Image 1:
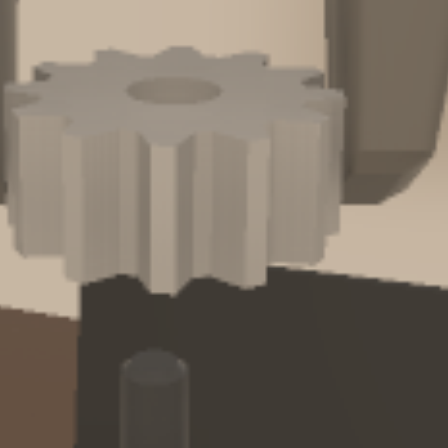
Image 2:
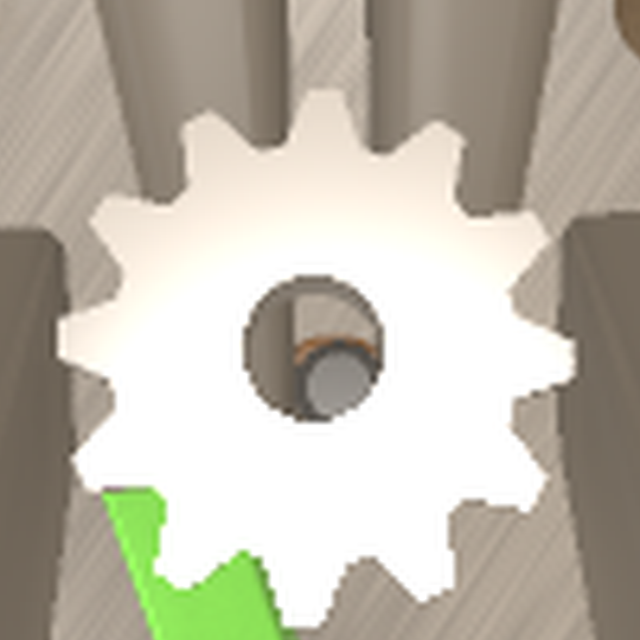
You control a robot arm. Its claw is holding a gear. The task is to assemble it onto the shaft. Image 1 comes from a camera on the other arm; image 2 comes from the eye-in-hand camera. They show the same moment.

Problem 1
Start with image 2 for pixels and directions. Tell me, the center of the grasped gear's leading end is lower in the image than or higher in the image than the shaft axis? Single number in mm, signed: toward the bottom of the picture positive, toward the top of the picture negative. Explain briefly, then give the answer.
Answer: Leading end at [314, 362], shaft at [340, 387]
Gap along the axis ≈ 11.4 mm
Pushed straight on, it lands at [315, 375]
Its miss has a component of 11.6 px toward the top of the picture
Scale that way ≈ 18.65 px/mm
Offset = 11.6 / 18.65 = 0.6 mm
Final answer: -0.6
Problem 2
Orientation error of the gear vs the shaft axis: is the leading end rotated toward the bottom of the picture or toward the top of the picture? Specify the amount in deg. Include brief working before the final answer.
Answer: Leading end at [314, 362]
10 mm back along its center line: [314, 348]
If it were straight, that would be at [314, 349]
The difference has a component of 1.0 px toward the top of the picture
At about 21.8 px/mm, that's 1.0 / 21.8 = 0.0 mm
Its rear end leans asin(0.0 / 10) = 0° that way
Final answer: 0°
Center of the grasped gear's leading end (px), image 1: [172, 225]
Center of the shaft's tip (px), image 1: [154, 360]
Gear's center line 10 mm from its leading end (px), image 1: [173, 96]
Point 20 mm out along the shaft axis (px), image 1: [154, 112]
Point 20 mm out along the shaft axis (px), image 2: [343, 365]
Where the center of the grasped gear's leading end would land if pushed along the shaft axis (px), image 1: [172, 364]
